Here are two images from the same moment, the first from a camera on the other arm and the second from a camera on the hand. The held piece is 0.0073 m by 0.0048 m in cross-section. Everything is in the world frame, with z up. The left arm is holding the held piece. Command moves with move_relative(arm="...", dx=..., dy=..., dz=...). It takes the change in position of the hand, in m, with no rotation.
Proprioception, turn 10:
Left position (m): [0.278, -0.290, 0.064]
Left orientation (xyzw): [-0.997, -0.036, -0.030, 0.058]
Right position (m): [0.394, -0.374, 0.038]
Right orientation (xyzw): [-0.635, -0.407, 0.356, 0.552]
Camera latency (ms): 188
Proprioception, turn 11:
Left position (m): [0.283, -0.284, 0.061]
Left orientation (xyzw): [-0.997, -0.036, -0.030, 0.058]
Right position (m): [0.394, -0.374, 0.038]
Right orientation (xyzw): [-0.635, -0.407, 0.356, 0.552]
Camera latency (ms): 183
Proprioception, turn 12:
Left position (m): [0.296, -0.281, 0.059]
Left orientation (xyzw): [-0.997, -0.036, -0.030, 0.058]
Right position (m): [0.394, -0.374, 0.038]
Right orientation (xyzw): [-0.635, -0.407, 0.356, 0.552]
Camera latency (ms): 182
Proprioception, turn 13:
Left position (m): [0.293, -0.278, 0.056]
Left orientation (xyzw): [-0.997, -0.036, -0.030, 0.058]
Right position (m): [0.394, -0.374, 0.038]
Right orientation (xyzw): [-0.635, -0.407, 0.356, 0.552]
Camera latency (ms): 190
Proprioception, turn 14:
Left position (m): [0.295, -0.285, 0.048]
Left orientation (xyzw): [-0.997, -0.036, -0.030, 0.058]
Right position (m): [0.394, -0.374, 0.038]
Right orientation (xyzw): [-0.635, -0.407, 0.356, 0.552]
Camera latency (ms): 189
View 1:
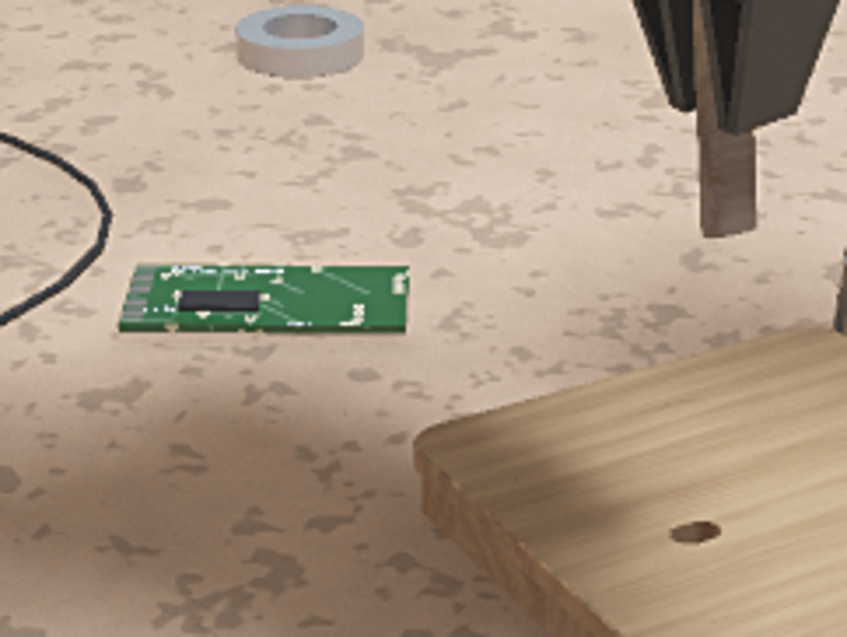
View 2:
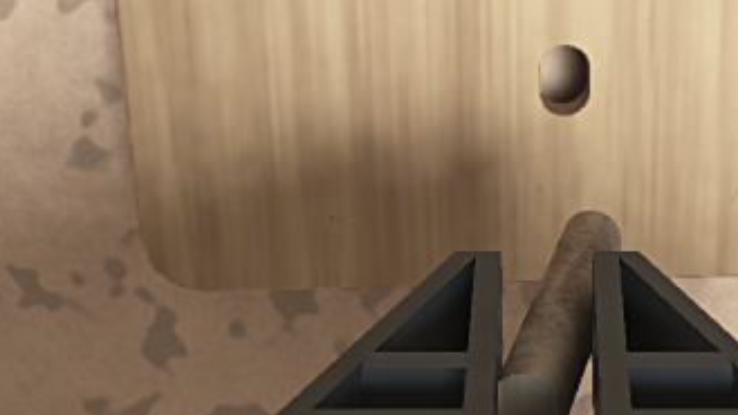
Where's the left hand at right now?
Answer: [0.295, -0.285, 0.048]
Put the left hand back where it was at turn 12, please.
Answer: move_relative(arm="left", dx=0.001, dy=0.004, dz=0.011)
